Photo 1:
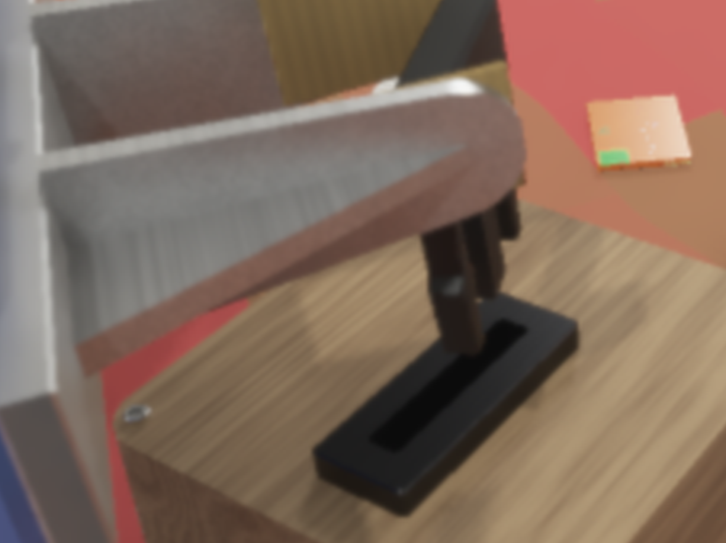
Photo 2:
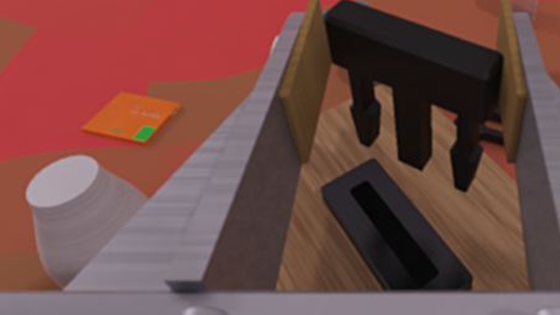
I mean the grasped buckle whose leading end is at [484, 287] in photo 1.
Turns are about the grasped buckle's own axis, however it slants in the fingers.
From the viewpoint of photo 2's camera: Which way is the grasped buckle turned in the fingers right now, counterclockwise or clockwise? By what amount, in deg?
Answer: Clockwise, 28 degrees
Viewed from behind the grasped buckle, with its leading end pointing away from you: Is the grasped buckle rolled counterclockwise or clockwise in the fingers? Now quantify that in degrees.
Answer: Clockwise, 28 degrees
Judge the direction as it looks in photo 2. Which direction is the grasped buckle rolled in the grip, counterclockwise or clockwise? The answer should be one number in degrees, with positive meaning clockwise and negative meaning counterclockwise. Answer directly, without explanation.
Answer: 28
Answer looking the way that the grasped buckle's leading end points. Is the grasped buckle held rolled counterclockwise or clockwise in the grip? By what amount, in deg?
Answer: Clockwise, 28 degrees
